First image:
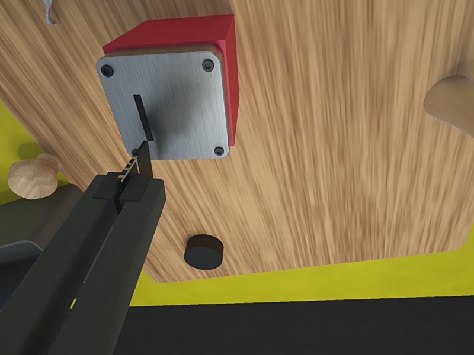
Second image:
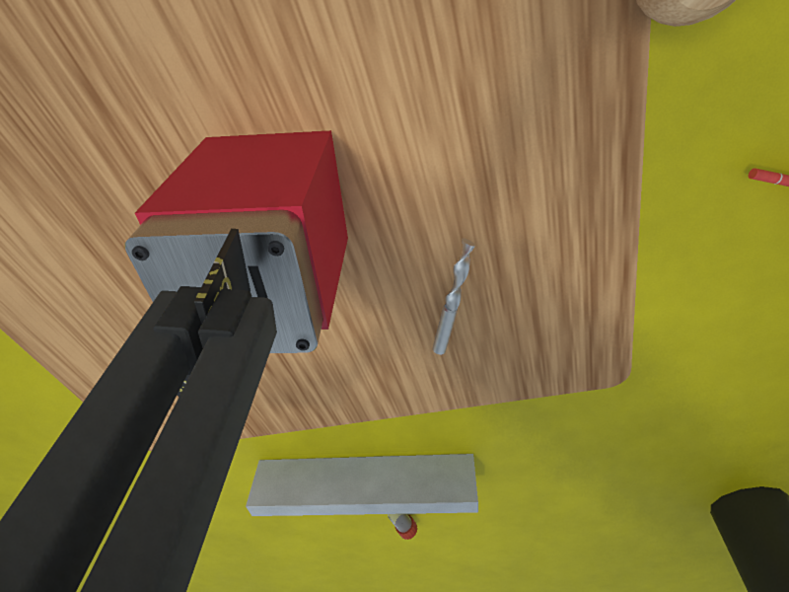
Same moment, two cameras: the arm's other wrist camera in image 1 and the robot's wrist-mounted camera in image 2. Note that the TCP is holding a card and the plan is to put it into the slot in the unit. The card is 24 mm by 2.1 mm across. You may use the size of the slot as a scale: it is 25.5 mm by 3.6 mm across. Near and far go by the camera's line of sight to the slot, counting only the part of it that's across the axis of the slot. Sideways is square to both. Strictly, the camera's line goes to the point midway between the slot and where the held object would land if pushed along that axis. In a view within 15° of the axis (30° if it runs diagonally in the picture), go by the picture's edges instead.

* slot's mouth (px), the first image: [144, 119]
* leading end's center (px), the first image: [149, 160]
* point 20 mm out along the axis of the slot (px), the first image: [129, 140]
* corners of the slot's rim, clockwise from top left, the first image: [132, 94], [140, 94], [154, 141], [147, 141]
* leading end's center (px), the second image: [241, 261]
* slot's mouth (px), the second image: [262, 295]
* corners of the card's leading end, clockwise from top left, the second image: [231, 228], [238, 228], [251, 290], [244, 290]
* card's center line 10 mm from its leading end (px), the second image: [232, 281]
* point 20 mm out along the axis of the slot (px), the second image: [245, 335]
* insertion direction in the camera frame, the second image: [0.04, -0.64, 0.77]
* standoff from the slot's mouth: 7 mm
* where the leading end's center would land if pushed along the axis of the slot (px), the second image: [248, 247]
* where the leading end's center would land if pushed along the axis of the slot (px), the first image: [153, 152]
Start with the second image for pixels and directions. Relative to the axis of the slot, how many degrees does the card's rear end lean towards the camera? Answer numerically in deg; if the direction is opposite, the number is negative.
-0.9
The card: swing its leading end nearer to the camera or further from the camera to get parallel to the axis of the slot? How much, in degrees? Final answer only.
0.9° further
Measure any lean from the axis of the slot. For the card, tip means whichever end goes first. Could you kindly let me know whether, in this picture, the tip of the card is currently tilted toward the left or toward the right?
The tip is tilted toward the left.
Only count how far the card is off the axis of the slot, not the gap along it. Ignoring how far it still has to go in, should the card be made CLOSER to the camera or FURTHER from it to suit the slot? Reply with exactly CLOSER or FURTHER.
FURTHER
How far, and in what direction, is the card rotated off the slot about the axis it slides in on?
7.0 degrees clockwise
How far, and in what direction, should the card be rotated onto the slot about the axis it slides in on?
7.0 degrees counterclockwise
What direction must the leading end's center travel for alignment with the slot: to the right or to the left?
right
